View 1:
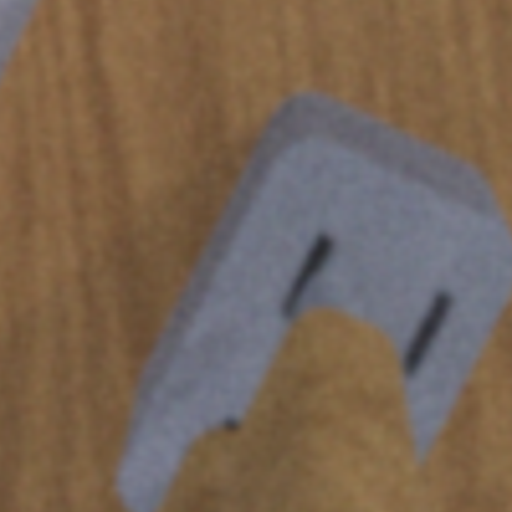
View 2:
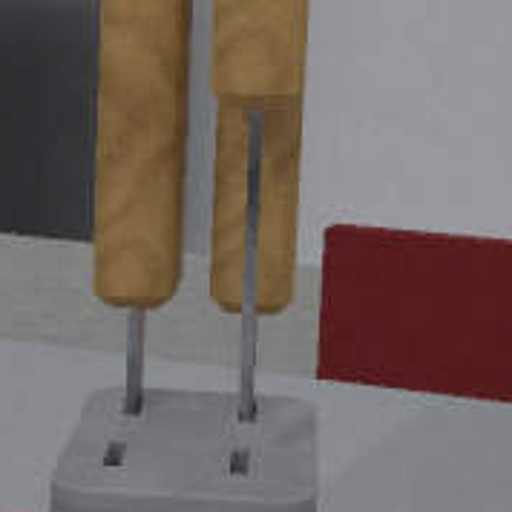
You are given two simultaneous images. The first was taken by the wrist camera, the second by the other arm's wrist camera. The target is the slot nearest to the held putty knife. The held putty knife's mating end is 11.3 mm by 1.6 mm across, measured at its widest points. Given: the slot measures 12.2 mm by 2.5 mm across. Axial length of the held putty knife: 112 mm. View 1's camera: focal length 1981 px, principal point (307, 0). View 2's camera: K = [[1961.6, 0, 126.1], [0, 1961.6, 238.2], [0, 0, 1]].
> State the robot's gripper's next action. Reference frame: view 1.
It's lined up and straight, so slide it straight in.
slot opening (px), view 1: (307, 277)
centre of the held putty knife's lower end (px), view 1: (305, 293)
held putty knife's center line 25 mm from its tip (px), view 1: (308, 355)
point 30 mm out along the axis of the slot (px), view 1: (310, 348)
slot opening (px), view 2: (240, 461)
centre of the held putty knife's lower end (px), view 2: (244, 408)
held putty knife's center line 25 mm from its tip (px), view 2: (252, 230)
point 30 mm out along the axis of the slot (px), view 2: (249, 248)
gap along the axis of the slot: 7.5 mm
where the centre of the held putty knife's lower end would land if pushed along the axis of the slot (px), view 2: (242, 461)
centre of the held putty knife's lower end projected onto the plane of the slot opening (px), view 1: (304, 277)
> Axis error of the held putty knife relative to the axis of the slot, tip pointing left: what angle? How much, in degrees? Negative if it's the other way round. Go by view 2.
0
